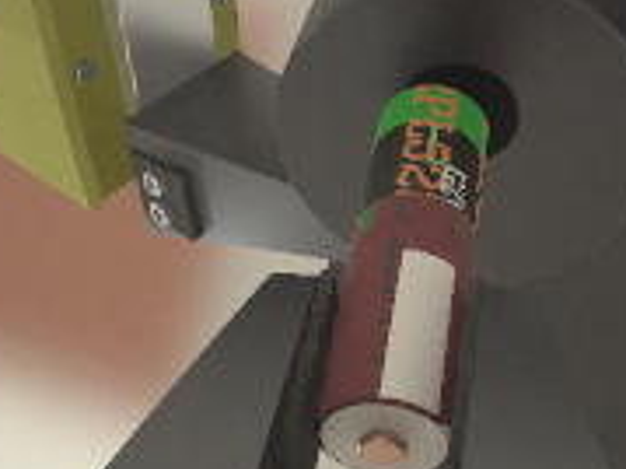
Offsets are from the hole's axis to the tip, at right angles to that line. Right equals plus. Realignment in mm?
2.9 mm
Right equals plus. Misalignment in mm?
-2.9 mm
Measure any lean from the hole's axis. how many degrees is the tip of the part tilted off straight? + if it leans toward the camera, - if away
+2.5°
